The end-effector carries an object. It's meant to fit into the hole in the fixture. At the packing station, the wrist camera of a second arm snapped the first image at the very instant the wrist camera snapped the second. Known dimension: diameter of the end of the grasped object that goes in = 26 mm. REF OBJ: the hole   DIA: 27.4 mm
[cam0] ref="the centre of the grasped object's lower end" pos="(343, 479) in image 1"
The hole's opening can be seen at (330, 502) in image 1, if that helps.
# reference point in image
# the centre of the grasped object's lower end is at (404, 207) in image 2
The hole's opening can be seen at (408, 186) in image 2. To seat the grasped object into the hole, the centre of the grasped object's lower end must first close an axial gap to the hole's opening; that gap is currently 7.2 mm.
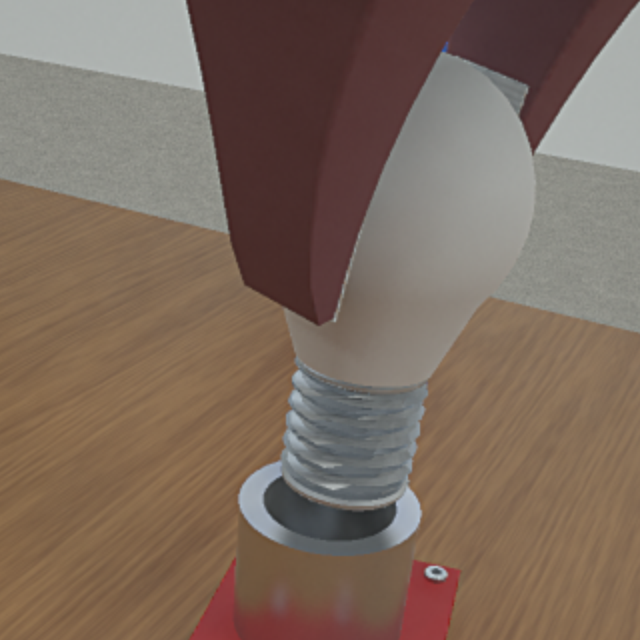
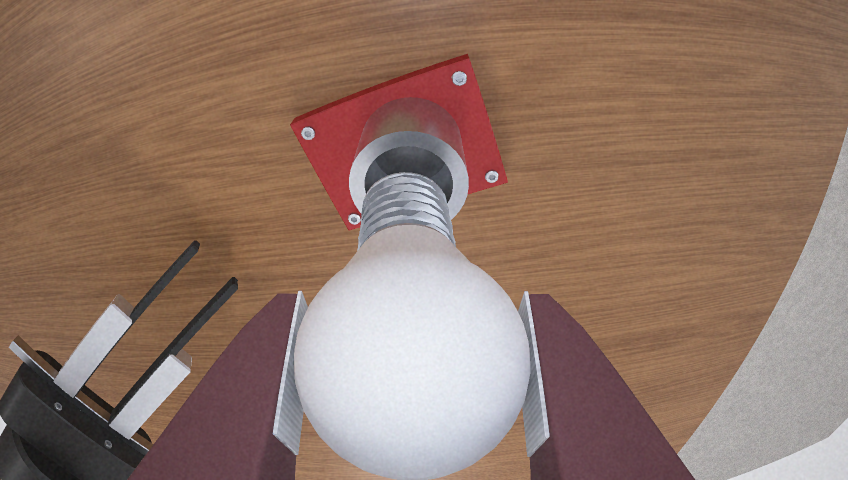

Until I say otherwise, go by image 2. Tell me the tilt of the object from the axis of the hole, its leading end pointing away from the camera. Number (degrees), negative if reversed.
-1
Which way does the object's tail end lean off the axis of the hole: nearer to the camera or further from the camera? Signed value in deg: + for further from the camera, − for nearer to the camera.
1
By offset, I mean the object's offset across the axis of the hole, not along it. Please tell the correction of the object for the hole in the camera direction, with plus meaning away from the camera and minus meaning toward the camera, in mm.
-3 mm
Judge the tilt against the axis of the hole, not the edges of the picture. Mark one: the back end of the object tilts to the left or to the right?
right
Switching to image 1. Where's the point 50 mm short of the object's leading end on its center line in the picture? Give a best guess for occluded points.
(386, 228)
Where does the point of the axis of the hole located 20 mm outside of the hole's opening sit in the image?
(339, 415)
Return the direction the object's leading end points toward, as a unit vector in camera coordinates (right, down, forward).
[-0.12, 0.85, 0.51]
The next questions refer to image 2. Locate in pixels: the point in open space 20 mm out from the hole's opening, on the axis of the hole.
(406, 224)
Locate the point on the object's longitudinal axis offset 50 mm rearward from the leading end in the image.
(411, 342)
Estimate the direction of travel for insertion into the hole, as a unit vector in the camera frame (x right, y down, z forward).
[0.00, -0.61, 0.79]
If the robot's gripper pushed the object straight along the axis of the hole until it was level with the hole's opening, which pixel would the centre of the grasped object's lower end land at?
(405, 194)
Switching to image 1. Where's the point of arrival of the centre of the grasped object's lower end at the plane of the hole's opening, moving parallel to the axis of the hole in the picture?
(339, 509)
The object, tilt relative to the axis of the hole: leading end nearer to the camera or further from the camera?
Nearer
